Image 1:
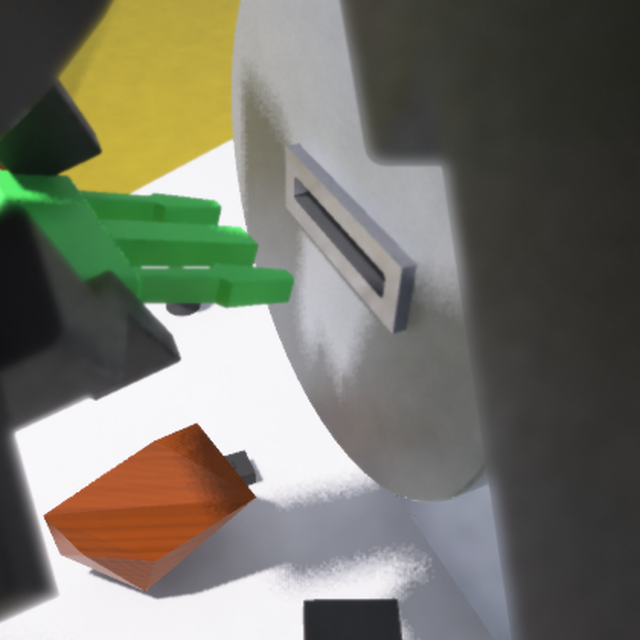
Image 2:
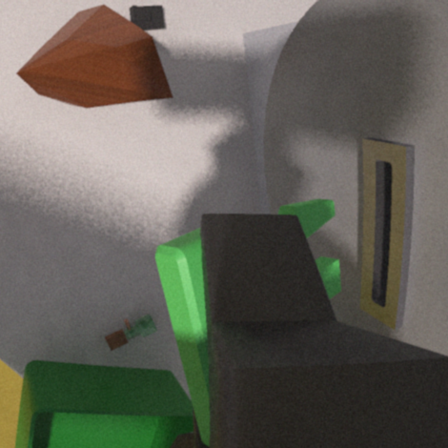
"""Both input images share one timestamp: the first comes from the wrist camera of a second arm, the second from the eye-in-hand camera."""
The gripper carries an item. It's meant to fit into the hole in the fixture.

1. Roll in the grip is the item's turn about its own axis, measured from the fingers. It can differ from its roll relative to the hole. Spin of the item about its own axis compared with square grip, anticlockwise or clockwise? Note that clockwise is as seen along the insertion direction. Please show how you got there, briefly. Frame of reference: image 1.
Across its leading end, its midline runs from (245, 259) to (251, 235)
Square in the fingers, that would run from (243, 255) to (253, 238)
So it's rolled about 27° anticlockwise
Answer: Anticlockwise
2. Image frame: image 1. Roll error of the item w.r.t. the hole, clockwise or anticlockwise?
Anticlockwise
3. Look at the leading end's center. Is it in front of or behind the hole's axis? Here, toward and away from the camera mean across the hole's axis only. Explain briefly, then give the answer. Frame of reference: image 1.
Image 1: leading end at (248, 247), hole at (335, 233)
Image 2: leading end at (332, 272), hole at (382, 236)
Let g be the gap along the axis, d the offset away from image 1's camera, and s the offset downward in image 1
s ≈ -1.2 mm
In image 1 it looks 15.8 mm out along the axis: 0.91 g + 0.41 d = 15.8
In image 2 it looks 4.4 mm across the axis (down is positive): -0.99 d + 0.14 s = 4.4
Solving: g = 19.4 mm, d = -4.6 mm
Answer: In front
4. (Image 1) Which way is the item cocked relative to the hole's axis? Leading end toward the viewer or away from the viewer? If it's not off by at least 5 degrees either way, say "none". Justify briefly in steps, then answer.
If it were straight, the item would be seen about 73° from end-on
It's seen about 62° from end-on
Its back end leans 73 - 62 = 11° toward the viewer, so its leading end points away from the viewer
Answer: Away
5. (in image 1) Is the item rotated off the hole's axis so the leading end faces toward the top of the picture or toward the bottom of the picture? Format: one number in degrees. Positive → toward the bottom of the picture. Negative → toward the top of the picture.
+14
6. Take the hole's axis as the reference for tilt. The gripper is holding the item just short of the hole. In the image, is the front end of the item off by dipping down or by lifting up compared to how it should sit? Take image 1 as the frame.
down
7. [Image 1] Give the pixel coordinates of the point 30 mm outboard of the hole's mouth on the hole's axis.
(189, 268)
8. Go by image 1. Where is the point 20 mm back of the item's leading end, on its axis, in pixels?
(142, 243)
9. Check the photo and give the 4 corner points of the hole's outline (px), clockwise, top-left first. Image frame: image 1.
(294, 174), (385, 275), (382, 300), (294, 198)
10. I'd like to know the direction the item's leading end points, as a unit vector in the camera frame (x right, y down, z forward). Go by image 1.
[0.85, -0.05, 0.52]
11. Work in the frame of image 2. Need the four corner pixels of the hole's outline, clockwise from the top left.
(375, 159), (392, 162), (385, 308), (371, 300)
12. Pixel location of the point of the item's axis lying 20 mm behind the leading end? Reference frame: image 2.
(275, 310)
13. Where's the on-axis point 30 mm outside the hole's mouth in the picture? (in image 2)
(284, 266)
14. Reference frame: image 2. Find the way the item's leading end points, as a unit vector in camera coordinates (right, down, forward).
[0.77, -0.39, 0.51]
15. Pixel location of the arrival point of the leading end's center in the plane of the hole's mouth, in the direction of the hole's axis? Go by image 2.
(392, 252)
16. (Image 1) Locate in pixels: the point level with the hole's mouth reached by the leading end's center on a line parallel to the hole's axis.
(343, 224)
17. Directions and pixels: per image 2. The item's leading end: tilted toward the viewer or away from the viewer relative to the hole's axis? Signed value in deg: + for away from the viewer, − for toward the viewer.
+15
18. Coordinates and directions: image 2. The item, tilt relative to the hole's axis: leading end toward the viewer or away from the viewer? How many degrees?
15 degrees away
